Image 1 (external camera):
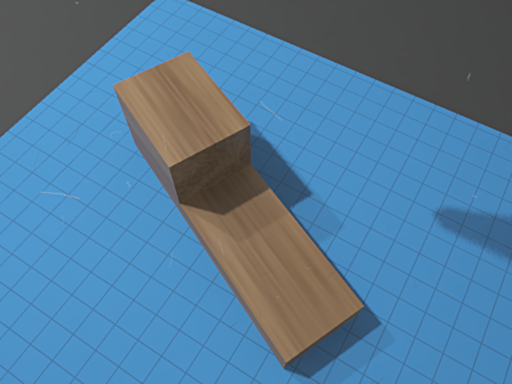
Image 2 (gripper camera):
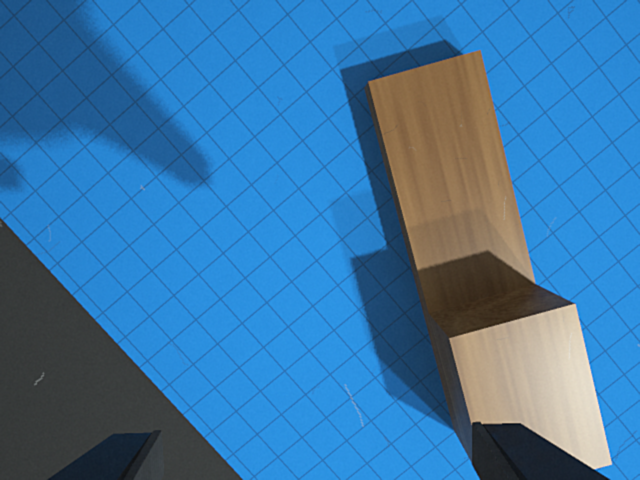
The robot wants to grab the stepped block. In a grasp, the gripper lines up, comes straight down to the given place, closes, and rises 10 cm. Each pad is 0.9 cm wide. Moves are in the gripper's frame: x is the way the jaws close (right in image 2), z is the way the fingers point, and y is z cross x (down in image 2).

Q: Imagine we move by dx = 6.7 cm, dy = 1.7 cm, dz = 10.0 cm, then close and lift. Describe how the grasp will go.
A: It's held firmly, and lifts cleanly.
